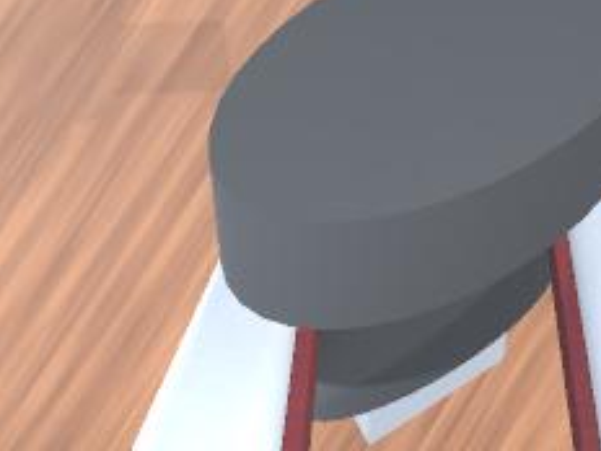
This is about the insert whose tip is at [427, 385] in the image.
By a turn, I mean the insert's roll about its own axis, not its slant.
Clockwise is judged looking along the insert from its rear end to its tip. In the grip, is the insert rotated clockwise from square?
No
